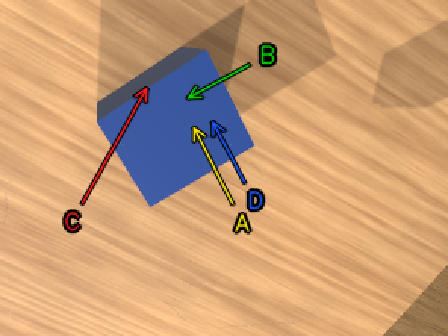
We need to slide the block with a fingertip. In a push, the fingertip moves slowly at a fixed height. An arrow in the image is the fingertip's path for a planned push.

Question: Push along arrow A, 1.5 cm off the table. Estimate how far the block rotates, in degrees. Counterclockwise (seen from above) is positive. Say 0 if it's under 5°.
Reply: 15
